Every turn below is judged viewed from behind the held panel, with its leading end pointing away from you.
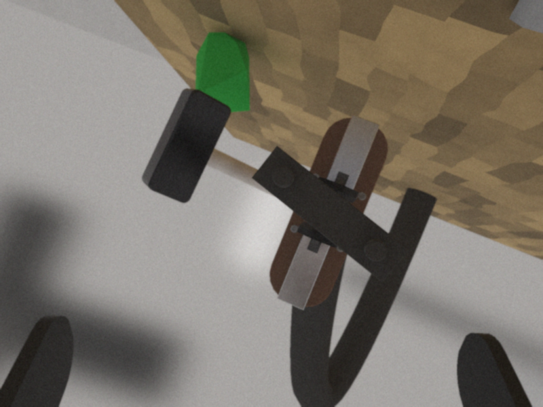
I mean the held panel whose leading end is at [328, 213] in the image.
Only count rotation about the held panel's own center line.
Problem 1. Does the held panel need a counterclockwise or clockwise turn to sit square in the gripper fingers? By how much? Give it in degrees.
Clockwise, 16 degrees
